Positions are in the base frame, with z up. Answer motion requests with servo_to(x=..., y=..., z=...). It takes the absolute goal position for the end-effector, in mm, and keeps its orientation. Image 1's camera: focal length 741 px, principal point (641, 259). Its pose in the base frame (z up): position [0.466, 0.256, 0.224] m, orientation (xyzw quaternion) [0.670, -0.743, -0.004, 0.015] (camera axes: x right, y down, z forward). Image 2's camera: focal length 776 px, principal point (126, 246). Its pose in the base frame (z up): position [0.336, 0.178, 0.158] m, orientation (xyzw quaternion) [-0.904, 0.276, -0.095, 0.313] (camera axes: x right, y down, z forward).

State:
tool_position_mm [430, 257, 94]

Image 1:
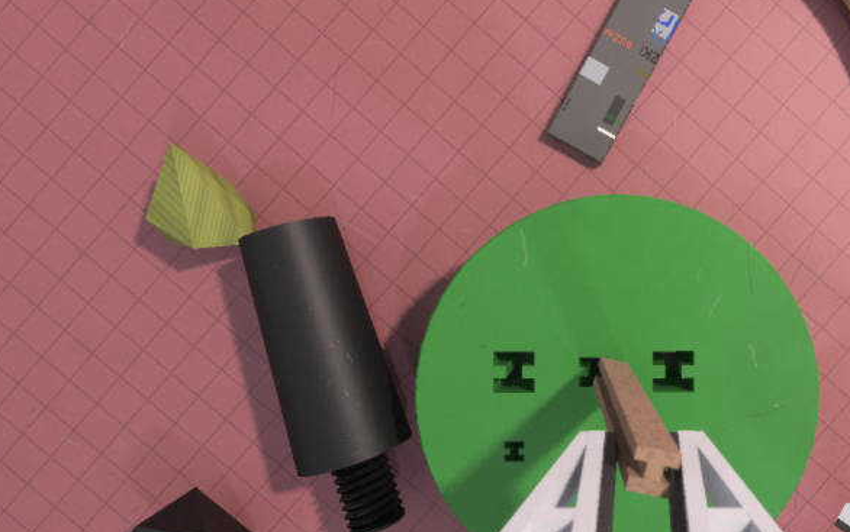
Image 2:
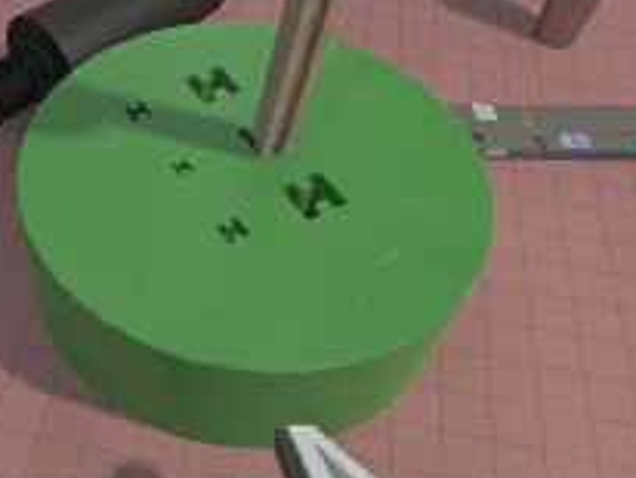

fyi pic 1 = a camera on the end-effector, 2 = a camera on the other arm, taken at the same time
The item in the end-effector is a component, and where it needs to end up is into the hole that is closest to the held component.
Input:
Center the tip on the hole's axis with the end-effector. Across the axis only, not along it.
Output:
servo_to(x=430, y=261, z=94)
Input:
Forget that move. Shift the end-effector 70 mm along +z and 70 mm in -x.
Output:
servo_to(x=360, y=257, z=164)
